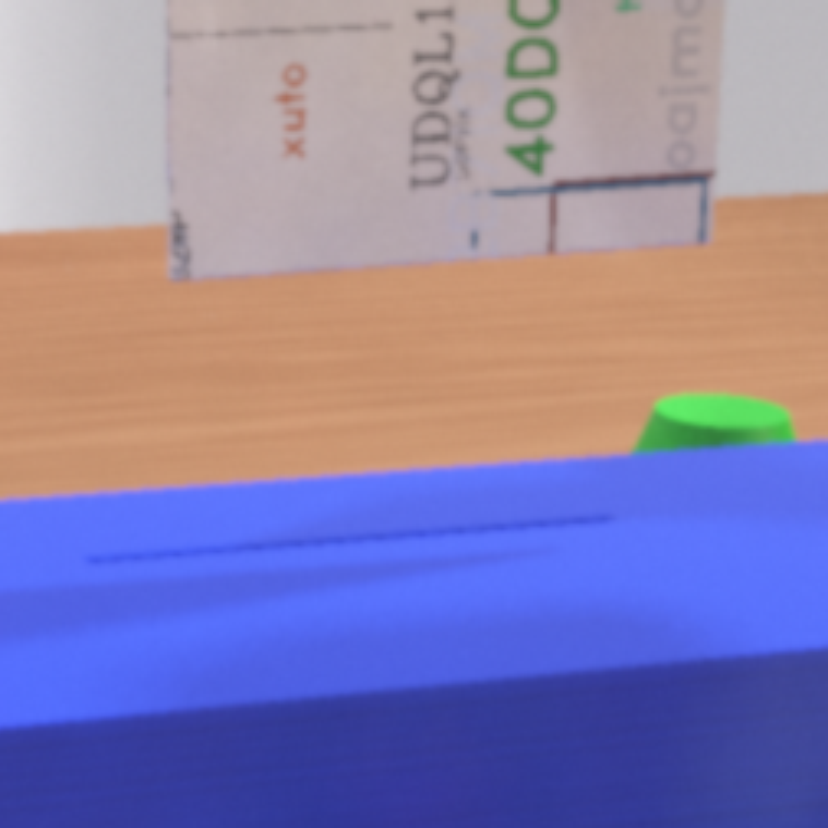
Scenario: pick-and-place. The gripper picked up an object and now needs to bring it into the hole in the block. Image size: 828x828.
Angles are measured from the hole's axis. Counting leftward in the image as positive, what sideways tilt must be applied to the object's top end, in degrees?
-2.7°
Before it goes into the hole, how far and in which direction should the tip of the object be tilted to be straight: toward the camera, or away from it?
2.7° away from the camera
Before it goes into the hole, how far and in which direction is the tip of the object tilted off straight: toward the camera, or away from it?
2.7° toward the camera
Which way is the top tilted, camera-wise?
Away from the camera.
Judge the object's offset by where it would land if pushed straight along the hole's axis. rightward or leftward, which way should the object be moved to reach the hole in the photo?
leftward
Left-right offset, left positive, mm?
-6.7 mm
